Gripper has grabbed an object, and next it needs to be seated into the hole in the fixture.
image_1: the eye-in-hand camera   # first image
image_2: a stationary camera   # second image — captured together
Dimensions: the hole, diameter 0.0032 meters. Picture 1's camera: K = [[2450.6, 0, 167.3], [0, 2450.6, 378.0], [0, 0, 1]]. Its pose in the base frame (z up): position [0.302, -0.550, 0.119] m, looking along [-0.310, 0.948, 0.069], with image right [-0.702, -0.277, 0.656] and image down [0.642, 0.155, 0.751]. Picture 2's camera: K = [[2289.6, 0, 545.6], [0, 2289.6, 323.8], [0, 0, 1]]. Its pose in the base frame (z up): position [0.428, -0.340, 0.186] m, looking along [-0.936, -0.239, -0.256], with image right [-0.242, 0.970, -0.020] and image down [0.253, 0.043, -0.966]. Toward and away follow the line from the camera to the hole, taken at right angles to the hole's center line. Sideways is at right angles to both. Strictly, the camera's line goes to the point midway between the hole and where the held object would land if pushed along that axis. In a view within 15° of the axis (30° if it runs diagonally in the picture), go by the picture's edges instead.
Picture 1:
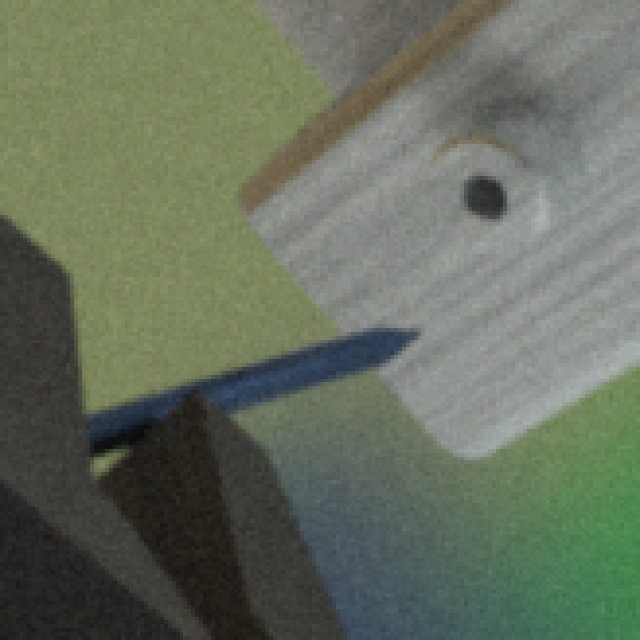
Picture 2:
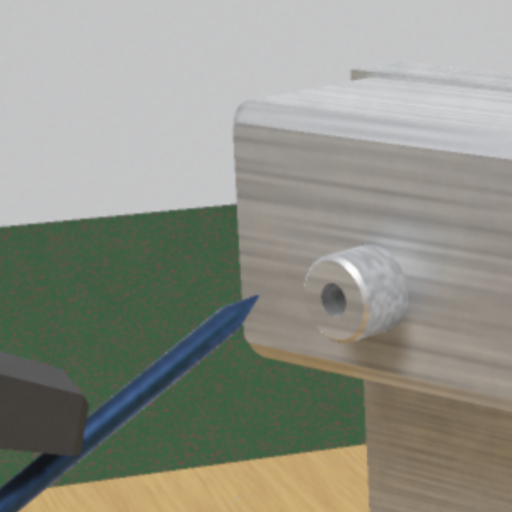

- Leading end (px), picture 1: (419, 333)
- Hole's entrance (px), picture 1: (484, 197)
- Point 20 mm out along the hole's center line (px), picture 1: (335, 358)
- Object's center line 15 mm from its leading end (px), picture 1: (245, 387)
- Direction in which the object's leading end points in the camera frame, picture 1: [0.72, -0.22, 0.66]
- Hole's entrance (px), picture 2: (333, 300)
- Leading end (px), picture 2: (257, 296)
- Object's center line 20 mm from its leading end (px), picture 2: (101, 424)
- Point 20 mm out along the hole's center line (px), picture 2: (172, 347)
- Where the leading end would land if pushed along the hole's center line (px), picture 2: (345, 271)
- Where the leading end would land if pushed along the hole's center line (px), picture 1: (497, 244)
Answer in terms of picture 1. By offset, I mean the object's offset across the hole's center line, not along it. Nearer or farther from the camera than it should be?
farther
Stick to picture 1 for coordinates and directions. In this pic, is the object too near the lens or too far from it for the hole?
Too far
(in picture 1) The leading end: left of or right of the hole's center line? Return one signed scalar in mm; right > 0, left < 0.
2.6
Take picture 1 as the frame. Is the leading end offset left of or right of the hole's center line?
Right
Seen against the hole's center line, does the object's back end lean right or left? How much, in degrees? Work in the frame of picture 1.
Left, 20.6°
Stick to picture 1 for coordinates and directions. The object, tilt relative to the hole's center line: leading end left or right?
Right
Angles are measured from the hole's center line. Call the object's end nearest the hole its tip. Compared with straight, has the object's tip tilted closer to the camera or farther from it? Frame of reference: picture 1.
Farther from the camera.
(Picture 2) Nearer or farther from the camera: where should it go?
farther
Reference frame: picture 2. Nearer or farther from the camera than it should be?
nearer
